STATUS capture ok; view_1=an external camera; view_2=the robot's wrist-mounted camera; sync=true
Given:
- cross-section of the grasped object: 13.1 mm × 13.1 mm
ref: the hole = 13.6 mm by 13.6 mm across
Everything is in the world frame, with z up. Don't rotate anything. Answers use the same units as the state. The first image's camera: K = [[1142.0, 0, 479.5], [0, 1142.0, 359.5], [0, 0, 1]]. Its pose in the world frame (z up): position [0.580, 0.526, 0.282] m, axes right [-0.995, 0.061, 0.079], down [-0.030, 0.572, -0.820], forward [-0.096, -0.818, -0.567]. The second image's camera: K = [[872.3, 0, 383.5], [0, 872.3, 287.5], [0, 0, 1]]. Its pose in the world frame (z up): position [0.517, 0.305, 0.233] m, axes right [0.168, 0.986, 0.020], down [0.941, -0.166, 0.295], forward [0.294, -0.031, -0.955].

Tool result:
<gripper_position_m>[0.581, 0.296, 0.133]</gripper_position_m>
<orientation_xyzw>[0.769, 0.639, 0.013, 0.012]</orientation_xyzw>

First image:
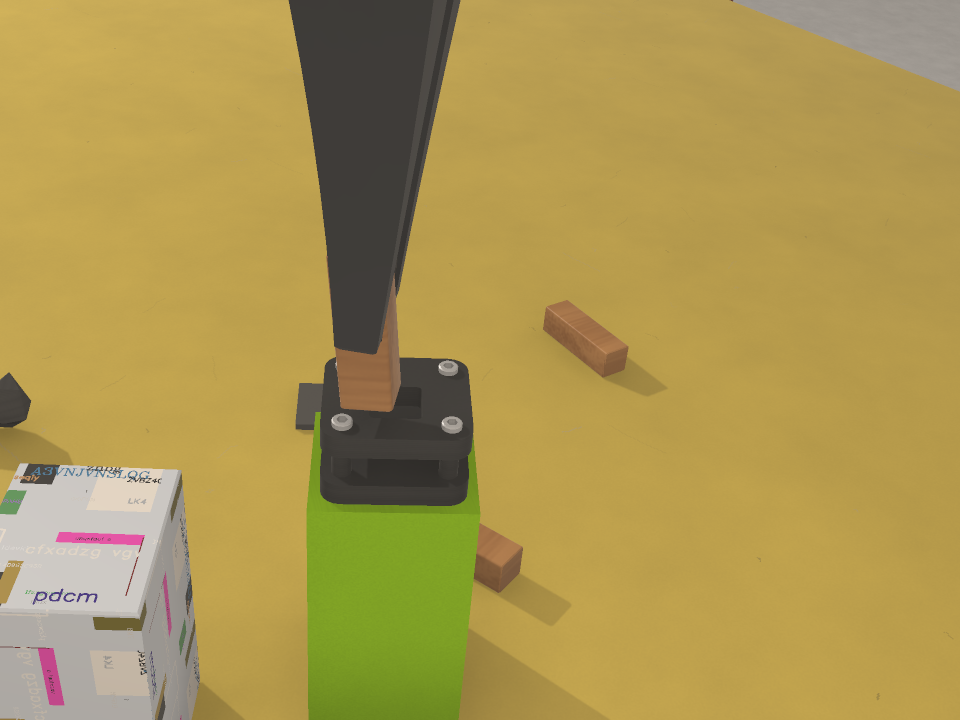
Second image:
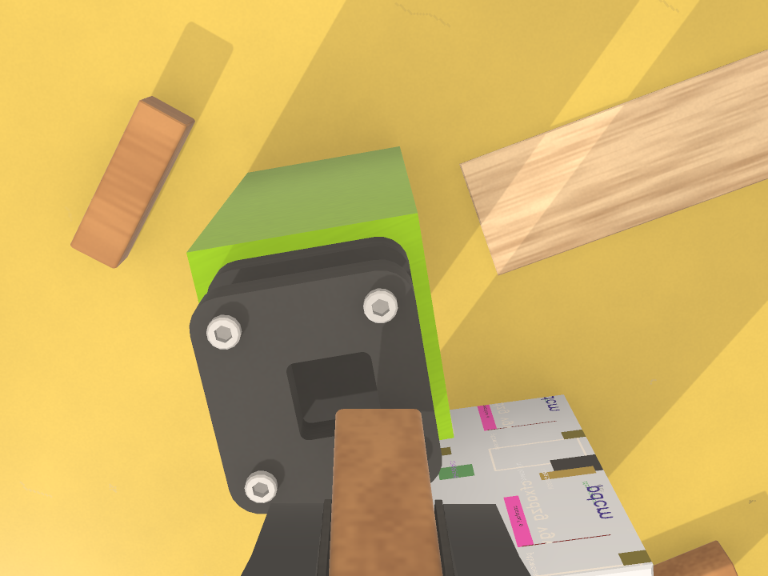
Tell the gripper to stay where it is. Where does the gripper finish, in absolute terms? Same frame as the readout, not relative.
[0.581, 0.296, 0.133]
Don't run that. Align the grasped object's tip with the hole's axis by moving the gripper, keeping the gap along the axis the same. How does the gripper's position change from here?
[-0.006, -0.006, 0.000]
